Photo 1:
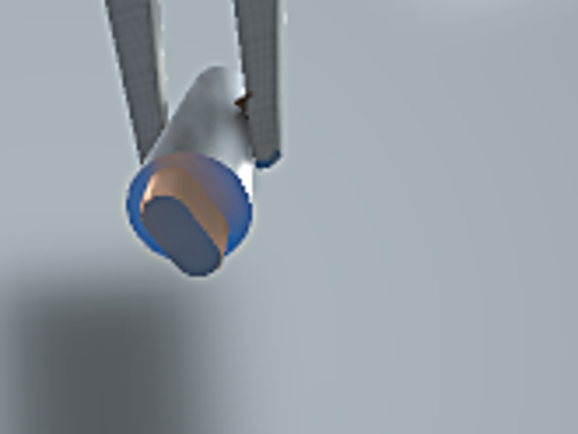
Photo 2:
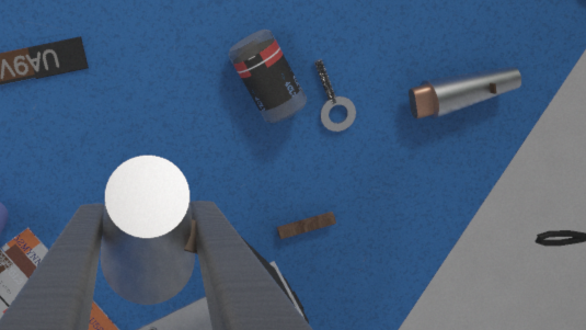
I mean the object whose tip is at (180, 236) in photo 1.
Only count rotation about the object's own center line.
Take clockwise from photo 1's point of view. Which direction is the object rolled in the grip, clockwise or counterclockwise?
counterclockwise
